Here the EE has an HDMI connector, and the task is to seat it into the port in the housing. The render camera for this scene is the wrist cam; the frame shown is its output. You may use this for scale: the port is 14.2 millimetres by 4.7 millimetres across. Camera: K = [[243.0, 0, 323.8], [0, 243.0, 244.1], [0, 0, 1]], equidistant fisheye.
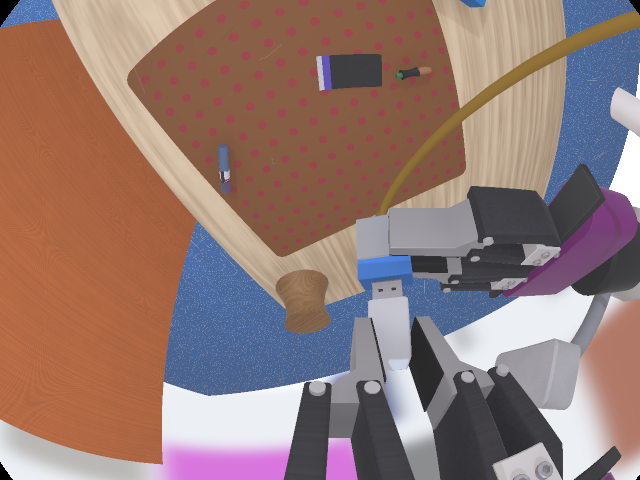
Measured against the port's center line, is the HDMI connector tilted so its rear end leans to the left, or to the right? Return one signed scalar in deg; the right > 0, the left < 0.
0
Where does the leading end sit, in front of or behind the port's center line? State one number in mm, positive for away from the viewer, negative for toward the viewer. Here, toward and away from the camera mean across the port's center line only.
0.0
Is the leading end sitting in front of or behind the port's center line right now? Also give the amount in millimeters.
0.0 mm
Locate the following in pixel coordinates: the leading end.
(387, 282)
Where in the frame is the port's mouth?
(387, 282)
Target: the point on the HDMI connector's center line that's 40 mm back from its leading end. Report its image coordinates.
(390, 367)
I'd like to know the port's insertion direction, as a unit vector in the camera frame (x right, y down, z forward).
[0.04, -0.86, 0.51]
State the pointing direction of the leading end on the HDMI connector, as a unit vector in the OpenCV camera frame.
[0.04, -0.86, 0.51]
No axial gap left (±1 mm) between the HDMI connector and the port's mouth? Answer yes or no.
yes
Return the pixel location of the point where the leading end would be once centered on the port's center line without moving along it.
(387, 282)
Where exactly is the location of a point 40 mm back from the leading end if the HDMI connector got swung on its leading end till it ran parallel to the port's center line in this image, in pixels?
(390, 367)
